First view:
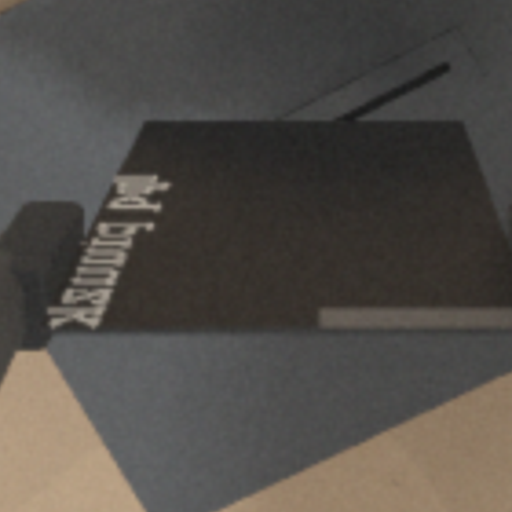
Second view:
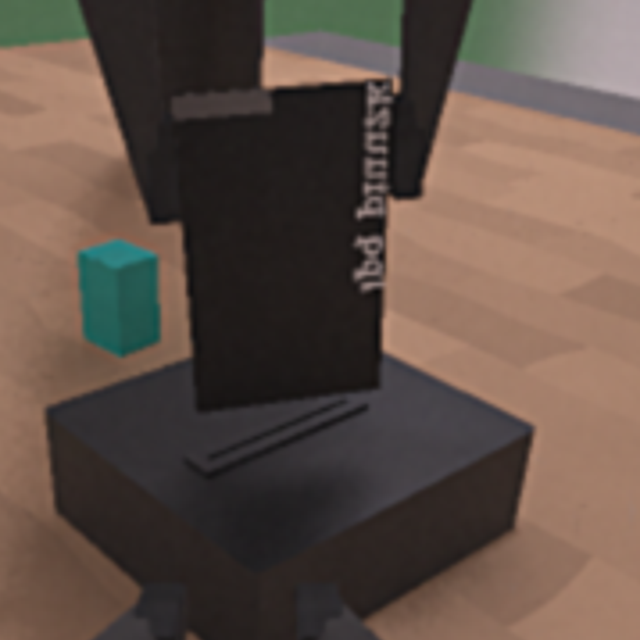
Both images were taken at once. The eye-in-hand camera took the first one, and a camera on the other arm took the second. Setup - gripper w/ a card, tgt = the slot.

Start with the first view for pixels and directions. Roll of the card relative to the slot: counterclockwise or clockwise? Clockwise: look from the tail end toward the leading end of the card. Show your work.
Across its leading end, its midline runs from (152, 122) to (454, 122)
Matched to the slot, that would run from (173, 192) to (437, 51)
So it's rolled about 29° clockwise
So: Clockwise

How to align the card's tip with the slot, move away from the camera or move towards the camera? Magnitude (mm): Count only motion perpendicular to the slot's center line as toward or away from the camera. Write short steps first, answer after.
The first view: leading end at (303, 122), slot at (313, 135)
The second view: leading end at (289, 401), slot at (281, 427)
Let g be the gap along the axis, d the offset away from the first view's camera, and s the offset to the right in the first view
s ≈ -2.2 mm
In the first view it looks -1.8 mm out along the axis: 0.28 g + 0.96 d + 0.02 s = -1.8
In the second view it looks 7.8 mm out along the axis: 0.86 g + 0.51 d + 0.01 s = 7.8
Solving: g = 12.3 mm, d = -5.4 mm
So: Away, 5.4 mm

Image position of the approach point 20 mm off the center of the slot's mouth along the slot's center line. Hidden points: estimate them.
(304, 168)

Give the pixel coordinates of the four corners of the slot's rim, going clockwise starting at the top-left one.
(180, 198), (444, 62), (449, 71), (185, 207)

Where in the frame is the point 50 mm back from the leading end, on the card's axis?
(296, 220)

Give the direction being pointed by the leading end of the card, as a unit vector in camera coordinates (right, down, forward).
[0.00, -0.20, 0.98]

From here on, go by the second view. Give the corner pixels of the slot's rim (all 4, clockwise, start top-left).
(207, 456), (343, 399), (348, 401), (211, 459)

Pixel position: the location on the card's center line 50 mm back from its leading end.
(286, 232)

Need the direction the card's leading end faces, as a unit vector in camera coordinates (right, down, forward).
[0.03, 0.83, 0.55]

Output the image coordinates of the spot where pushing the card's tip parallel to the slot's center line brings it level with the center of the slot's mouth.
(287, 437)

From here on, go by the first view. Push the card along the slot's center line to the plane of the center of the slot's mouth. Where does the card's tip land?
(309, 104)

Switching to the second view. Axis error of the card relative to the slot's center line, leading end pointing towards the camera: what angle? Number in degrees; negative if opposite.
-1

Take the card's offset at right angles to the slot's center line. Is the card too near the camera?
Yes
